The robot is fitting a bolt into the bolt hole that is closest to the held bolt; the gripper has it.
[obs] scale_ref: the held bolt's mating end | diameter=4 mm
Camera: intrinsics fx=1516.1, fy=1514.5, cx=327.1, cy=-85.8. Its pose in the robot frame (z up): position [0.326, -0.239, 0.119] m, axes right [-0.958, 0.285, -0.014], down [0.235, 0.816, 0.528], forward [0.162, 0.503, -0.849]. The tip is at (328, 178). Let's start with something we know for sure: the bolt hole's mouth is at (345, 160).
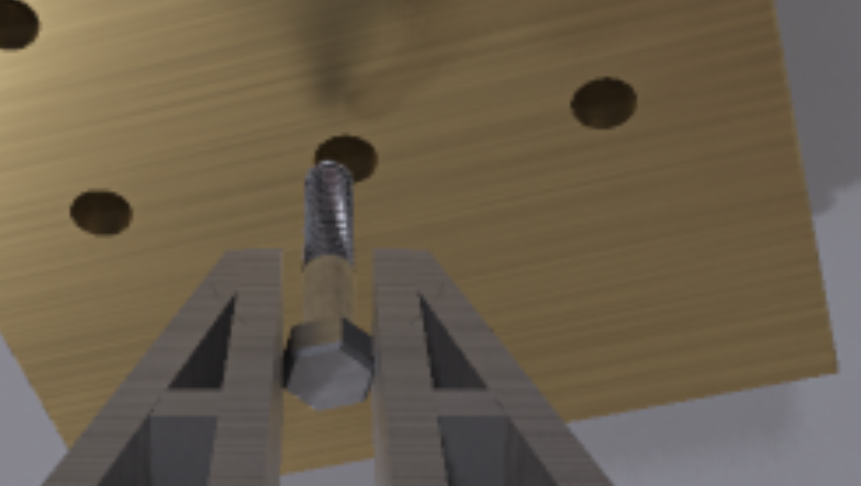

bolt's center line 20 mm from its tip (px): (329, 365)
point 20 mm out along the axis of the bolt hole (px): (344, 337)
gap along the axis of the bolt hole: 5.6 mm
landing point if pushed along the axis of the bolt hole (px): (329, 134)
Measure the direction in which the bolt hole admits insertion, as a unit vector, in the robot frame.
[0.00, 0.00, -1.00]
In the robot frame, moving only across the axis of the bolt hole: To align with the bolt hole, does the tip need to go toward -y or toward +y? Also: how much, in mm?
+y, 3.1 mm
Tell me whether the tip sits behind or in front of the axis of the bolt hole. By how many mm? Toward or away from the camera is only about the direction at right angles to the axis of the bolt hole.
in front, 2.8 mm
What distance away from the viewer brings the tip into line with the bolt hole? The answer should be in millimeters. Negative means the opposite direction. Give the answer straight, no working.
+2.8
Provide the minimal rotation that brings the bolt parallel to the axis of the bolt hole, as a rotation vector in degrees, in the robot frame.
[-1, 1, 0]
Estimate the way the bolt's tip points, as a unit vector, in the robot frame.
[0.02, 0.01, -1.00]
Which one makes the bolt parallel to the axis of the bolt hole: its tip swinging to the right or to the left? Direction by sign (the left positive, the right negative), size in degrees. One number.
-1
